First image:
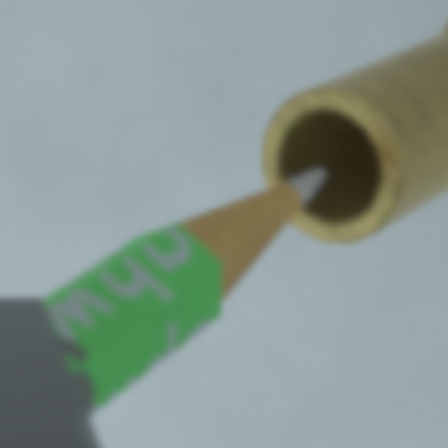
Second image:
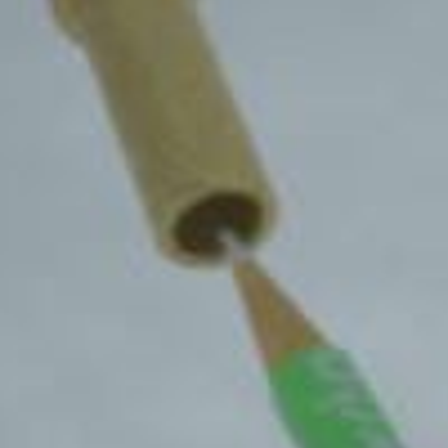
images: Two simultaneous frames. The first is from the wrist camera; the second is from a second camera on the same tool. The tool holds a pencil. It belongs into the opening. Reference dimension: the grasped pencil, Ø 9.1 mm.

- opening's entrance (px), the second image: [219, 227]
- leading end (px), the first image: [320, 174]
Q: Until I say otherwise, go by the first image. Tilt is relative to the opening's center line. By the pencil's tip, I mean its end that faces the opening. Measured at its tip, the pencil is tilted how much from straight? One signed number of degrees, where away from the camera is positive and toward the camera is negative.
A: -4°
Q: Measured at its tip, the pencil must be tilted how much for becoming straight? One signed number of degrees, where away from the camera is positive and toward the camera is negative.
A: +4°
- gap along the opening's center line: 1.1 mm
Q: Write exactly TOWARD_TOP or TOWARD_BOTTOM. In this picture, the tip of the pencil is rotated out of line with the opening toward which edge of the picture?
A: TOWARD_TOP
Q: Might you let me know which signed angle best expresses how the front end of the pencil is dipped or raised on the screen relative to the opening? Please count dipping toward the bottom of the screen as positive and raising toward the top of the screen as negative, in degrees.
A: -6°
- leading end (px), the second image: [224, 233]
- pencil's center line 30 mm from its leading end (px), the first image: [109, 325]
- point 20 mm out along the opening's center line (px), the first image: [194, 233]
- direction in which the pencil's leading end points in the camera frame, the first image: [0.63, -0.45, 0.63]
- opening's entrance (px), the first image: [327, 168]
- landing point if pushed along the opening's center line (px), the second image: [221, 226]
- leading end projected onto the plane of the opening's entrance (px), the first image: [326, 171]
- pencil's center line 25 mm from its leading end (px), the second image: [324, 403]
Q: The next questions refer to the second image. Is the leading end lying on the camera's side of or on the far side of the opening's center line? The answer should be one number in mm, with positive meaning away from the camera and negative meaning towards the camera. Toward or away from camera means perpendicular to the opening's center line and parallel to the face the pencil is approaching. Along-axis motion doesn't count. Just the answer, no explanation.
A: 0.0
